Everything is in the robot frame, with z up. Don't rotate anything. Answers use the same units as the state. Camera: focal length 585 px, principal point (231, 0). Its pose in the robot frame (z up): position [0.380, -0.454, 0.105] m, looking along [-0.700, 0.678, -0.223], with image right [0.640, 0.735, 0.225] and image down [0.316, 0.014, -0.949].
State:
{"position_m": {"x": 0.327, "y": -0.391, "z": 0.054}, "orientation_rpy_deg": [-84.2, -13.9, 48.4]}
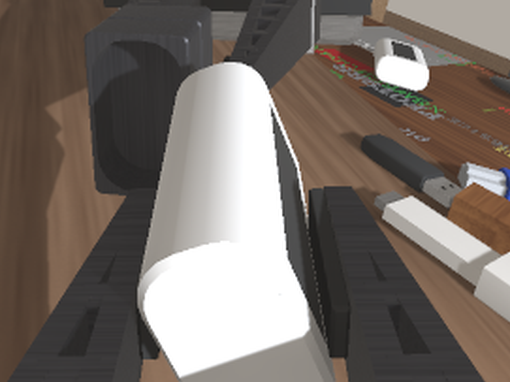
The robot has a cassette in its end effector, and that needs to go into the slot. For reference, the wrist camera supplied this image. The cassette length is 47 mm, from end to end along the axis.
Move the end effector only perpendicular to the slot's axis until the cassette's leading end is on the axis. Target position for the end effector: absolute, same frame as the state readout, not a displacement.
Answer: {"x": 0.311, "y": -0.404, "z": 0.050}
